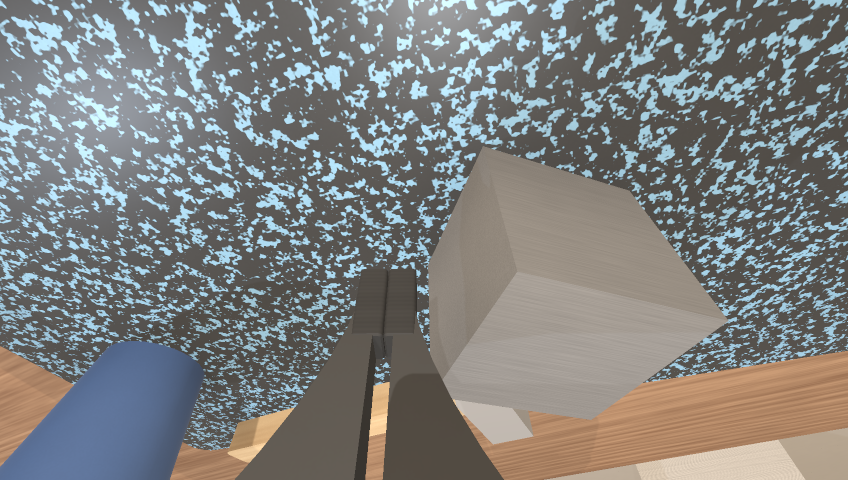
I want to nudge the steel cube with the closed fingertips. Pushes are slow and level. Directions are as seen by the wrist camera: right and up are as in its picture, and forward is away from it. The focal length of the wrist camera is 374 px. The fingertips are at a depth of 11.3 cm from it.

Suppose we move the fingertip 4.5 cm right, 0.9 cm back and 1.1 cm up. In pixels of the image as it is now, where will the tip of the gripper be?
(546, 245)

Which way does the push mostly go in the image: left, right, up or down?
right

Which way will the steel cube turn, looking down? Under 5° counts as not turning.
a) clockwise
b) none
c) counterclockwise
a
